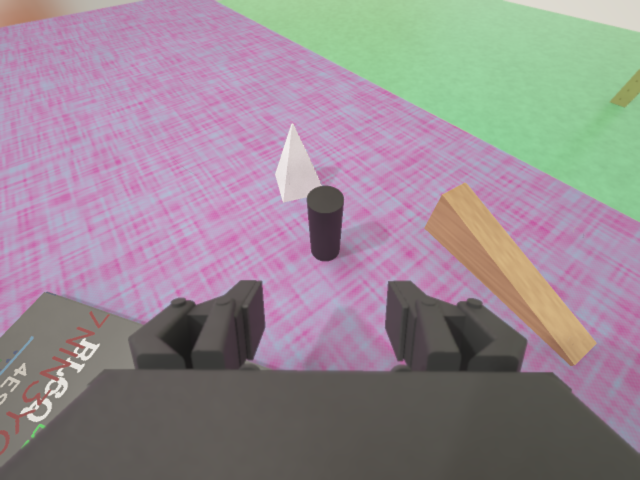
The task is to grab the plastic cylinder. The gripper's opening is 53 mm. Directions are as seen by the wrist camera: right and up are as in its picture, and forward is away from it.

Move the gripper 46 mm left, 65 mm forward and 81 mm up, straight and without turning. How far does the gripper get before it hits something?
About 60 mm

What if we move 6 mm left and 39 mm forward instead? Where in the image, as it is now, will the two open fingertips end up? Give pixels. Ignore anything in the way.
(267, 287) and (358, 287)

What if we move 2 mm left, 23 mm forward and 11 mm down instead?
(269, 313) and (370, 313)
